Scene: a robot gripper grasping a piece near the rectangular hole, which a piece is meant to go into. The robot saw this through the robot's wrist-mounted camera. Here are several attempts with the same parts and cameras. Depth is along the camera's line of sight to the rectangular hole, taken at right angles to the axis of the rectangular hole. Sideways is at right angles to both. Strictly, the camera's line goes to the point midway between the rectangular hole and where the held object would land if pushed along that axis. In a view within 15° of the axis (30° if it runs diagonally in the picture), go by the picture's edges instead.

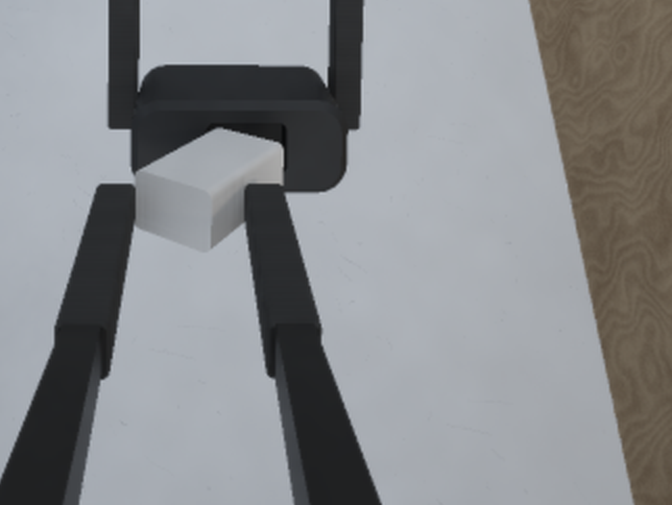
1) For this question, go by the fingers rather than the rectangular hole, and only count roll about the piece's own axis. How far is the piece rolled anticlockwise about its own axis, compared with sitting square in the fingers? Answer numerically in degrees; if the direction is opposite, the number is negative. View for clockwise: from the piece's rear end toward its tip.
-1
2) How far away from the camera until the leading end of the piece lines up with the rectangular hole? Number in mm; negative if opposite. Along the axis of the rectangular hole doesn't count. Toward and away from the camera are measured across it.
-0.3
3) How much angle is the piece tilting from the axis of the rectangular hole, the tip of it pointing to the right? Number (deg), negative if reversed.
33
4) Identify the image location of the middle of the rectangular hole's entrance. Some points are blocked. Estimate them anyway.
x=246, y=148

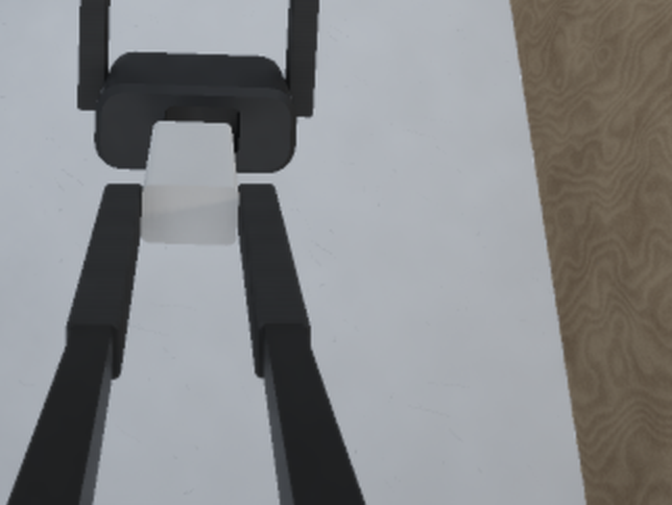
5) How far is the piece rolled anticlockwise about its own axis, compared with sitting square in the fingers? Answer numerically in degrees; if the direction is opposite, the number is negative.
-2
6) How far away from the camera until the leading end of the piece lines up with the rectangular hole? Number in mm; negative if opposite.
2.3
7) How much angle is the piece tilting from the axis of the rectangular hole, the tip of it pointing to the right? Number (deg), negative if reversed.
0
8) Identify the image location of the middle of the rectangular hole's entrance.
x=201, y=131

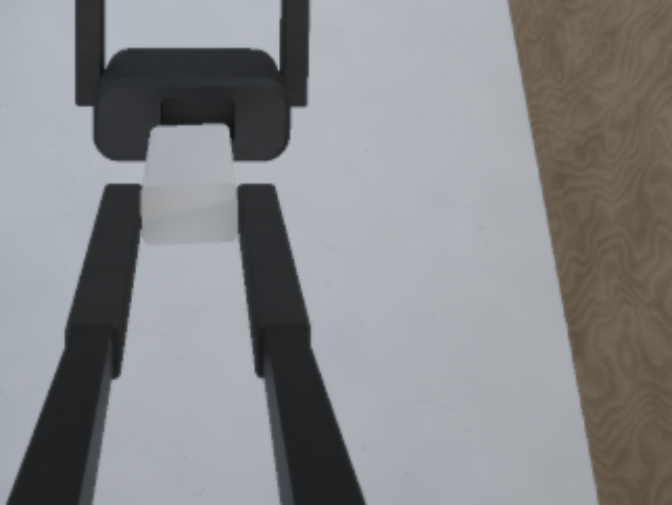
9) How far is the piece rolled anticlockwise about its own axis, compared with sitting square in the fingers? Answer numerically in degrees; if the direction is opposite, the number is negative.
3
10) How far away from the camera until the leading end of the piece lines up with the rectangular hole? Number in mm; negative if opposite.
0.1
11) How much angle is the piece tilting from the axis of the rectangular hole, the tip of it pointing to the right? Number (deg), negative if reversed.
0
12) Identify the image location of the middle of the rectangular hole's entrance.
x=197, y=121

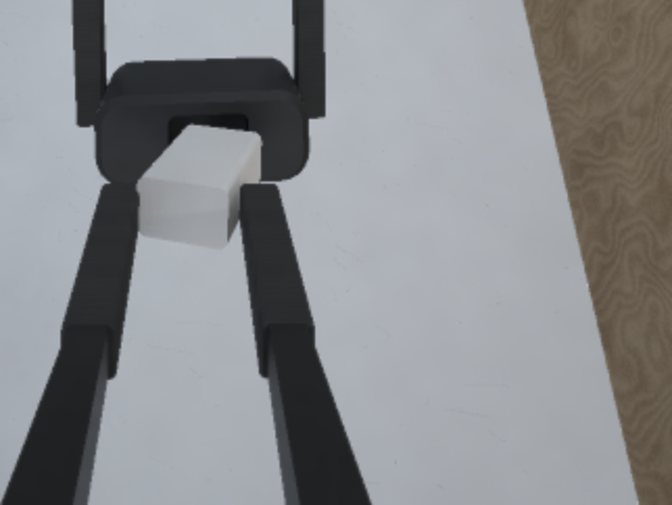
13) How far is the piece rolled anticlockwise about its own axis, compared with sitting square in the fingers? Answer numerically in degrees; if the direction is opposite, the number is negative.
0
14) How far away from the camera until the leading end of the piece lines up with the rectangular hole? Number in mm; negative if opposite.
-1.2
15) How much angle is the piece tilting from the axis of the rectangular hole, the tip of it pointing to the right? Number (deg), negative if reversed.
18
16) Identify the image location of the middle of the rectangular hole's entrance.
x=208, y=140

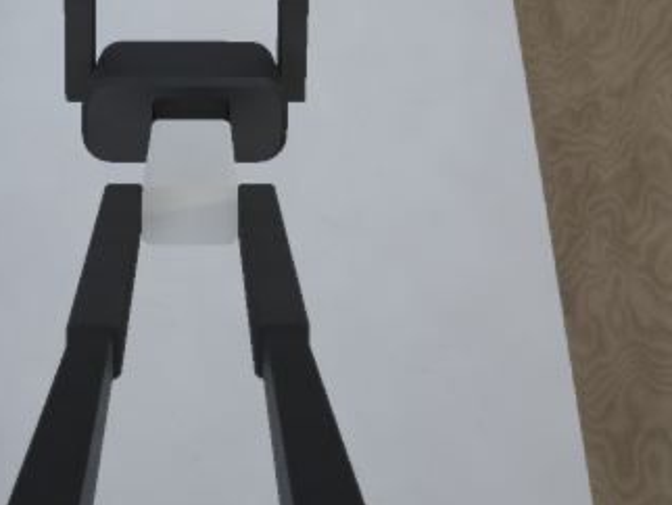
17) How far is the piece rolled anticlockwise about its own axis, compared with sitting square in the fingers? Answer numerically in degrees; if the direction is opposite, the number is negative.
0
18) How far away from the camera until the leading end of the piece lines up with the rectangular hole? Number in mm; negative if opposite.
-0.3
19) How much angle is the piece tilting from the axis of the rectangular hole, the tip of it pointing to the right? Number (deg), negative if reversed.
0
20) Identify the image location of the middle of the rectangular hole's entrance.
x=191, y=122

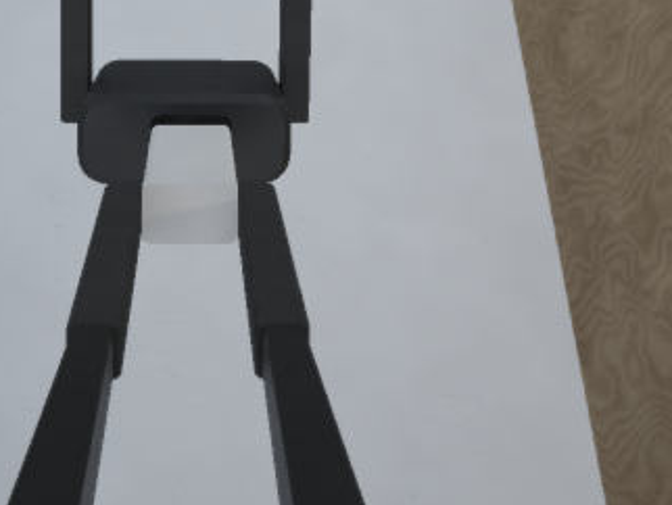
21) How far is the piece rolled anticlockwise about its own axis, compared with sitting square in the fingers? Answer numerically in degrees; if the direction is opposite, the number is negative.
0
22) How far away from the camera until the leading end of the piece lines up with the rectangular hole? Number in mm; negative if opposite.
0.0
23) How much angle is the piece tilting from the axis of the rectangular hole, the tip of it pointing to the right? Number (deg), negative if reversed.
0
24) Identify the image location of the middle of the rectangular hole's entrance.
x=190, y=141

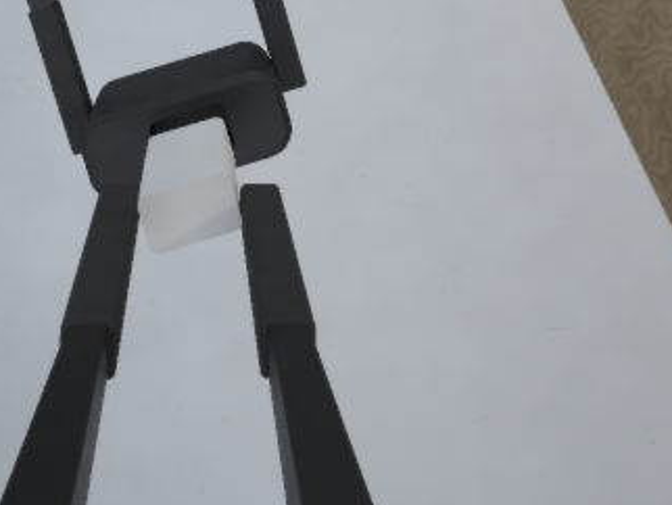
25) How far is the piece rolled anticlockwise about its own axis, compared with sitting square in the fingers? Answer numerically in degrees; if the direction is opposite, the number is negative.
17
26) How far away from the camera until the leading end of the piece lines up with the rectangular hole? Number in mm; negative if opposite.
-0.1
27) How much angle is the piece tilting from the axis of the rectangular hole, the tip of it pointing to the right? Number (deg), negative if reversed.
0
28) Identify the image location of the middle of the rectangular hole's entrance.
x=191, y=136

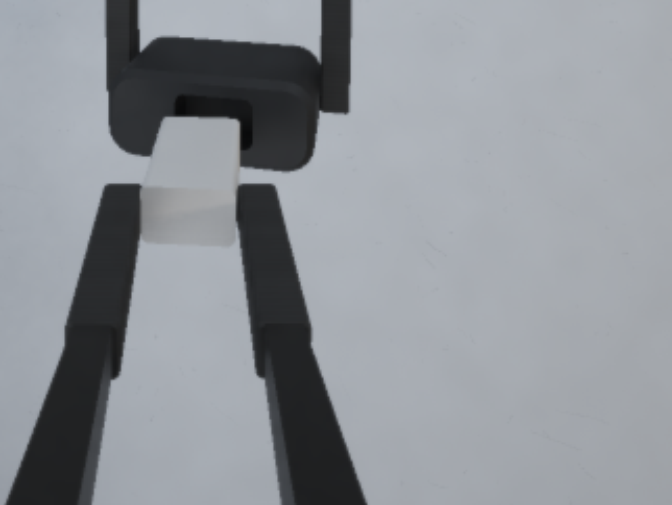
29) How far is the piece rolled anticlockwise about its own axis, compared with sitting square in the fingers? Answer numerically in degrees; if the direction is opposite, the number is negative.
1
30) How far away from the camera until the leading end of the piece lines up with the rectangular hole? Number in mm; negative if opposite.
-2.2
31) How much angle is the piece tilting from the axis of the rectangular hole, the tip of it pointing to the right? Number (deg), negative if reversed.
-8
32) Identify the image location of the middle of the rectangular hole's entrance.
x=213, y=122
